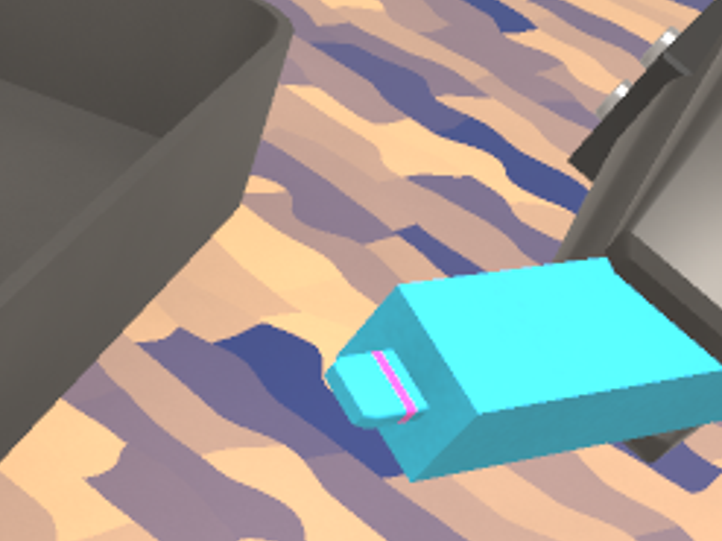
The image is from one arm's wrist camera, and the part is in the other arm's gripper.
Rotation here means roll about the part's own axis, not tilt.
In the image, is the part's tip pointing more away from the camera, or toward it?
toward
